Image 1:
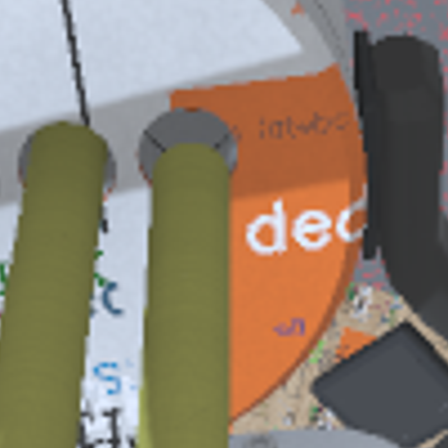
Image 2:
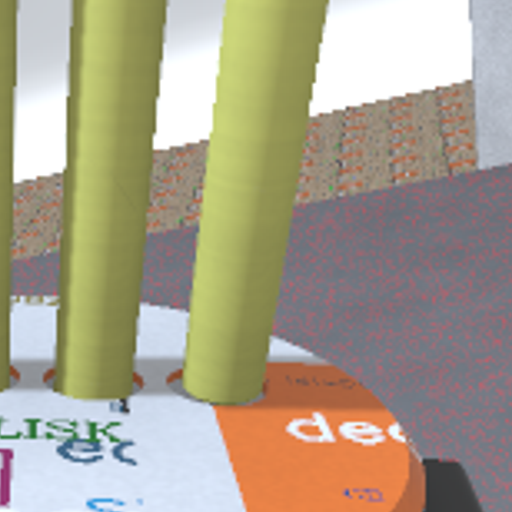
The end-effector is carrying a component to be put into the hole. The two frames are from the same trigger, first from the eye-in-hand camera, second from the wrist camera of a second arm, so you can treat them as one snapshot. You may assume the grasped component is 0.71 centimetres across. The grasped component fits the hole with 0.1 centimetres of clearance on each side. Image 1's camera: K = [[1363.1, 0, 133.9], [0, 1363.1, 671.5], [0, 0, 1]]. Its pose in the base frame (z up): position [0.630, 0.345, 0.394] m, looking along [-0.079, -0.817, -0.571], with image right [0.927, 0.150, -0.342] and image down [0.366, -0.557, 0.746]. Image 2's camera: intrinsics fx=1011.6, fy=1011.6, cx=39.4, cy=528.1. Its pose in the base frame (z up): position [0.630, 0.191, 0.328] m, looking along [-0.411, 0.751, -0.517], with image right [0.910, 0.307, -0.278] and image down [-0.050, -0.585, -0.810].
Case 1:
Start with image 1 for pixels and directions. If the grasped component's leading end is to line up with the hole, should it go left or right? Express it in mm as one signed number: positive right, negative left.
0
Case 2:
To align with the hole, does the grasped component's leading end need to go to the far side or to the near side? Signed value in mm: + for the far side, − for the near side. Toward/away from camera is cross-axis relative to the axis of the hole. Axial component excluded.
-2
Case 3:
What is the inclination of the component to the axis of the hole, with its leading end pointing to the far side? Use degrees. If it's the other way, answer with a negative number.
-6
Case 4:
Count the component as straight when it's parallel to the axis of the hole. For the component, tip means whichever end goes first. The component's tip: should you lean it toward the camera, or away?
away
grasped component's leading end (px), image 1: [190, 174]
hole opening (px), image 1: [187, 155]
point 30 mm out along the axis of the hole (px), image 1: [182, 352]
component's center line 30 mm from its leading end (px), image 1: [184, 405]
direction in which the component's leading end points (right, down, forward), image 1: [0.04, -0.81, 0.58]
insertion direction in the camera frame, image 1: [0.04, -0.75, 0.66]
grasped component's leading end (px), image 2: [221, 387]
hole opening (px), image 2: [216, 385]
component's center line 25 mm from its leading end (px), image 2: [264, 87]
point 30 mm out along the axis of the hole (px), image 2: [268, 11]
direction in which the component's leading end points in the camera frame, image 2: [-0.02, 0.80, 0.60]
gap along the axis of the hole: 0 mm
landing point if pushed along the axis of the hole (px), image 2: [220, 392]
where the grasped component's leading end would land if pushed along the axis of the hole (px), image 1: [190, 172]
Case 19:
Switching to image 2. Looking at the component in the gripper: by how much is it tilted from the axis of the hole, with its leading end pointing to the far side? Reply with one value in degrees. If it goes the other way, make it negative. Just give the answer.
6
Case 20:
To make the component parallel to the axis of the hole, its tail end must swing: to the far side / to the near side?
far side
